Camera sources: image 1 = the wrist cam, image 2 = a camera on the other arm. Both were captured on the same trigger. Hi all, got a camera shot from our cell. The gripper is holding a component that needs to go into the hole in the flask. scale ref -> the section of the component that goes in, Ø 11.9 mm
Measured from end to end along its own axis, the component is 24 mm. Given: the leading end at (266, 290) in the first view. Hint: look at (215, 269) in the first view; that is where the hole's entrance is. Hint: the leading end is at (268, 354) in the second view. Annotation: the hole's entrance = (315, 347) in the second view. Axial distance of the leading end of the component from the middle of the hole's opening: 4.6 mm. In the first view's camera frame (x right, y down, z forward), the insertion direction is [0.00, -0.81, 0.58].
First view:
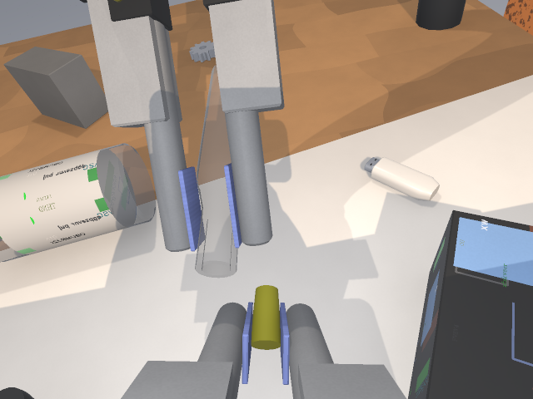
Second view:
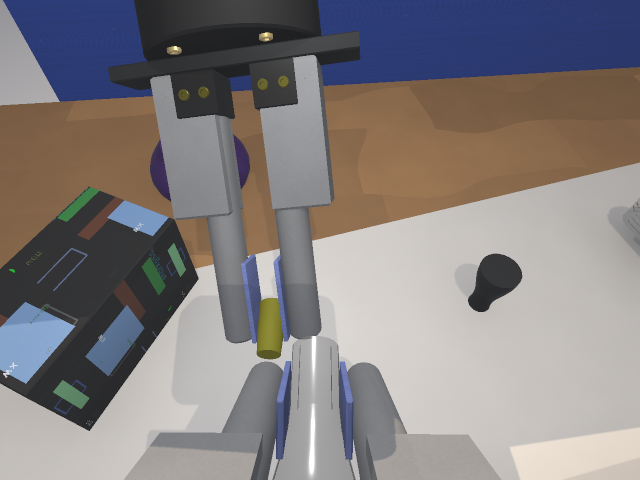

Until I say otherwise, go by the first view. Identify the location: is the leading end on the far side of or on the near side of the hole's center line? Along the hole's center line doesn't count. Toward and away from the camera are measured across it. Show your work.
The first view: leading end at (266, 290), hole at (215, 269)
The second view: leading end at (268, 354), hole at (315, 347)
Let g be the gap along the axis, d the offset away from the first view's camera, and s the offset to the right in the first view
s ≈ 23.1 mm
In the first view it looks 7.8 mm out along the axis: 0.91 g + 0.4 d - 0.03 s = 7.8
In the second view it looks -3.2 mm out along the axis: 0.89 g - 0.45 d - 0.11 s = -3.2
Solving: g = 4.6 mm, d = 10.7 mm
So: far side

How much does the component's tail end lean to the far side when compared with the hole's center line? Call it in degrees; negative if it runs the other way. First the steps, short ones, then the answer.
If it were straight, the component would be seen about 69° from end-on
It's seen about 65° from end-on
Its tail end leans 69 - 65 = 4° to the near side, so its leading end points to the far side
So: -4

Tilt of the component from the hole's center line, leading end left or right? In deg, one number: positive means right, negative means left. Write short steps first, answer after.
Leading end at (266, 290)
20 mm back along its center line: (266, 334)
If it were straight, that would be at (267, 335)
The difference has a component of 1.2 px left
At about 2.36 px/mm, that's 1.2 / 2.36 = 0.5 mm
Its tail end leans asin(0.5 / 20) = 1° that way, so its leading end points right
So: +1
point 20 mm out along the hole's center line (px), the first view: (211, 315)
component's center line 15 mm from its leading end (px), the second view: (271, 322)
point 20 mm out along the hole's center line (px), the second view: (316, 304)
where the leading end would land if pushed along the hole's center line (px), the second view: (267, 364)
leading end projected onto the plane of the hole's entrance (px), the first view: (266, 280)
